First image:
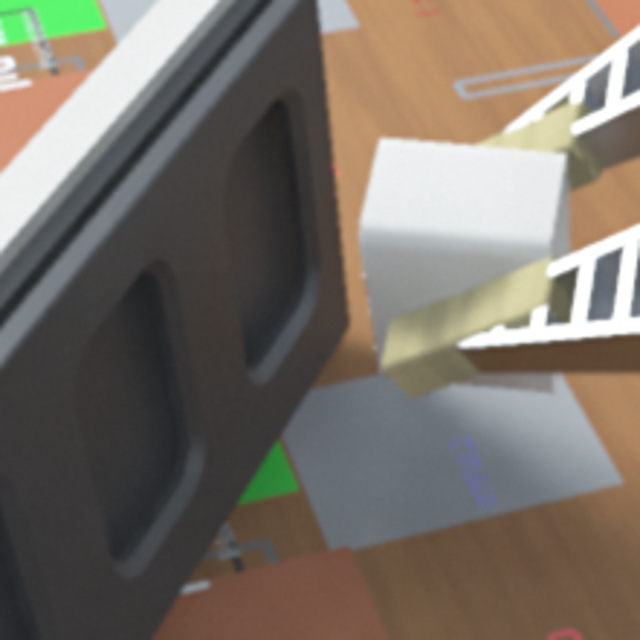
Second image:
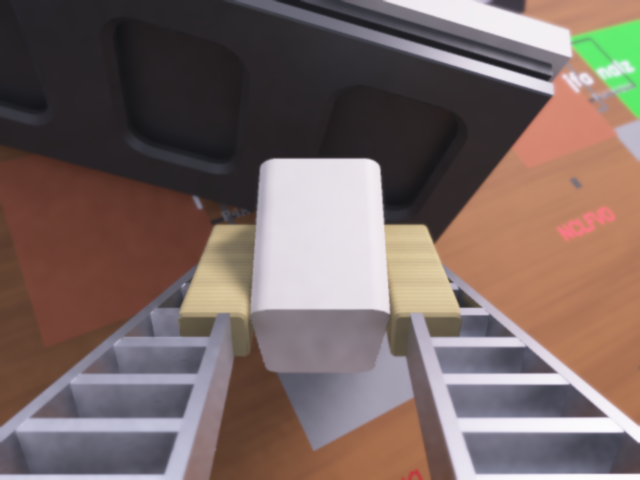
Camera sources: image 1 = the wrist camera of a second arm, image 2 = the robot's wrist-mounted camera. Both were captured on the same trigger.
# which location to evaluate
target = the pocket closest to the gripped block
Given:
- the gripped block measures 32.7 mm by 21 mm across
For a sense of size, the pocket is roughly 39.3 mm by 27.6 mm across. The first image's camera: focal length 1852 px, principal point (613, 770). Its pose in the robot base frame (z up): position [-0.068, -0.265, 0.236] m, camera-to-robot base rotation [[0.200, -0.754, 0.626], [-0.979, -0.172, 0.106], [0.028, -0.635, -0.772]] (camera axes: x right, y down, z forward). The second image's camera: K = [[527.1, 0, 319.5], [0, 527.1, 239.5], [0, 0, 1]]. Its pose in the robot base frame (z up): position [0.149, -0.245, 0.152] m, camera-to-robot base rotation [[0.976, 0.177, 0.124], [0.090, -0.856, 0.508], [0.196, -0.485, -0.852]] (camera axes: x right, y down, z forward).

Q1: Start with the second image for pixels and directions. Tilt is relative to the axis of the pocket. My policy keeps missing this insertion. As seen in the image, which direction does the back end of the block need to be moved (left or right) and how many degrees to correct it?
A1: Left, 10 degrees
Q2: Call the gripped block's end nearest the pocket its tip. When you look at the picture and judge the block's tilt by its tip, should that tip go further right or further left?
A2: The tip should go further right.
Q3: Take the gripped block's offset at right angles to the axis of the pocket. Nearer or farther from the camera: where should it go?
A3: farther
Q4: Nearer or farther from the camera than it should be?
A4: nearer
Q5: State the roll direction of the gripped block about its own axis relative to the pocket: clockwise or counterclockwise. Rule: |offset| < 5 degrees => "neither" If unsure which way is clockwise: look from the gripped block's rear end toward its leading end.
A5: counterclockwise
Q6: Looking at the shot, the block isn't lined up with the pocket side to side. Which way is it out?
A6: Left
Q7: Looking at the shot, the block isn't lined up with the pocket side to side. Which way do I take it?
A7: Right
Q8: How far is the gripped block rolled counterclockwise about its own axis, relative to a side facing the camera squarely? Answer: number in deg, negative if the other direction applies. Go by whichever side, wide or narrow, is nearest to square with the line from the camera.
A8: 0
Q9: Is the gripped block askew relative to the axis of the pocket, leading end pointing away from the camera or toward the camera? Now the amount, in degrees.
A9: toward, 1 degree
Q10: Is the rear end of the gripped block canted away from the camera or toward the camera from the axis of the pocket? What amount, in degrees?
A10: away, 1 degree
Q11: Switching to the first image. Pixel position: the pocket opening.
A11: (275, 240)
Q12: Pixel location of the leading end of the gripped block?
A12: (382, 262)
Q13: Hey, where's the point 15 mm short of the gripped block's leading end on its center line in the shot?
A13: (479, 270)
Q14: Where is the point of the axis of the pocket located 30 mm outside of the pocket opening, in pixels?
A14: (449, 276)
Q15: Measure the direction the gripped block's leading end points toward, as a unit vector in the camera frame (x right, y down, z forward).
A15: [-0.99, -0.10, 0.05]
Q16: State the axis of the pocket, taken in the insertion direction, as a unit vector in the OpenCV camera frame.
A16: [-0.96, -0.24, 0.16]
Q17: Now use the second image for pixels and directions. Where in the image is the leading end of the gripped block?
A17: (319, 210)
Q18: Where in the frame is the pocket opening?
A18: (377, 162)
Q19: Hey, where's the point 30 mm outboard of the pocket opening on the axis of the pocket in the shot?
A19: (359, 273)
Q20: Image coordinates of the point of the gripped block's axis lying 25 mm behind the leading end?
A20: (319, 331)
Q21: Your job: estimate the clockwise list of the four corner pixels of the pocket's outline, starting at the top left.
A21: (339, 85), (468, 122), (404, 220), (306, 194)
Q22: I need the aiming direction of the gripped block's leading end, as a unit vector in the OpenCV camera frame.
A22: [0.00, -0.87, 0.50]
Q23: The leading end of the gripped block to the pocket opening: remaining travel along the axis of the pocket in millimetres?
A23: 23.6 mm
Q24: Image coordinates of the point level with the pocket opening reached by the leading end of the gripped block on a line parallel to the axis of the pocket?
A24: (339, 124)
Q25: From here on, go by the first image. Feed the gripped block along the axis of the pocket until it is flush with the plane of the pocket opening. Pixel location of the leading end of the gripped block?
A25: (239, 232)
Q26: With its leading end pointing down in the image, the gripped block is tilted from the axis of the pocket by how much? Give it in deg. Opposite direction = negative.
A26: 6
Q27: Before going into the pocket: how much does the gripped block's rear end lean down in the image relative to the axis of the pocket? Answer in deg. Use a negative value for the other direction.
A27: -6
